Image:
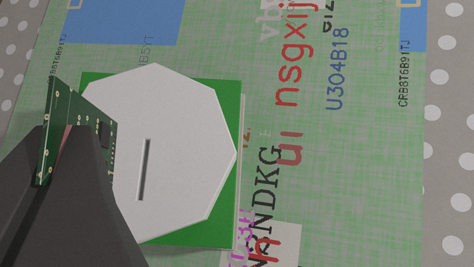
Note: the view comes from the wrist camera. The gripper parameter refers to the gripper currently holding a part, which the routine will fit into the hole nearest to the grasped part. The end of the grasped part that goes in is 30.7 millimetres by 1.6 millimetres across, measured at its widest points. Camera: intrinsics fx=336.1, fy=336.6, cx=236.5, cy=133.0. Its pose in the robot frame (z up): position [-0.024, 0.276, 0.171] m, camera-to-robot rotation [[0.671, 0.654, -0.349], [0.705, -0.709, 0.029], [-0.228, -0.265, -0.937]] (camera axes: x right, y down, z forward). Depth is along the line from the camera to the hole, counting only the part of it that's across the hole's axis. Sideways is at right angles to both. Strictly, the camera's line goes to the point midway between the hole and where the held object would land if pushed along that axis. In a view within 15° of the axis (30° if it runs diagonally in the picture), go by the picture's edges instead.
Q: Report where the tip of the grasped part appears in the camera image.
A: (113, 158)
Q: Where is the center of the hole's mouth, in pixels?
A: (143, 169)
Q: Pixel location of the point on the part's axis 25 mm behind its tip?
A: (87, 147)
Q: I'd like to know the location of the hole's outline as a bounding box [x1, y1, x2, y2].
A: [136, 139, 149, 200]
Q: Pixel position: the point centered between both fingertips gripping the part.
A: (68, 129)
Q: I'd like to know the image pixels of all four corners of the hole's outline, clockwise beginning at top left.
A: (144, 139), (149, 139), (141, 200), (136, 200)
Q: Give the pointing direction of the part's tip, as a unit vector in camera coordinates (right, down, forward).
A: [0.00, 0.23, 0.97]
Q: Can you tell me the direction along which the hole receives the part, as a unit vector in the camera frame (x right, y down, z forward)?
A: [-0.01, 0.26, 0.97]
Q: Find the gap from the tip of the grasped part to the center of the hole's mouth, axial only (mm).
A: 32.0
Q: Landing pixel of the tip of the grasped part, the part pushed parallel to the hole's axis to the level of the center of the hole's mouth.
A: (134, 170)
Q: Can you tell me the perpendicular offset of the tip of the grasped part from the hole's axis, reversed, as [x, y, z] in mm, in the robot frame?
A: [2.6, 3.6, -1.1]
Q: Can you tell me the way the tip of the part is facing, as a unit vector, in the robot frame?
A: [-0.19, -0.14, -0.97]
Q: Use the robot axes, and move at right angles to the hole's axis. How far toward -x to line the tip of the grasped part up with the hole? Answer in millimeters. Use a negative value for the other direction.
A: -2.6
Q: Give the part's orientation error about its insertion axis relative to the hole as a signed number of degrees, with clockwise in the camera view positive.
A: -3°
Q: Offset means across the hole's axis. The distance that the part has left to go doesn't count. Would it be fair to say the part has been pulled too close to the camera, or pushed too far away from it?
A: pushed
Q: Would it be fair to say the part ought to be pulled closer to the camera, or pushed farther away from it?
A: pulled
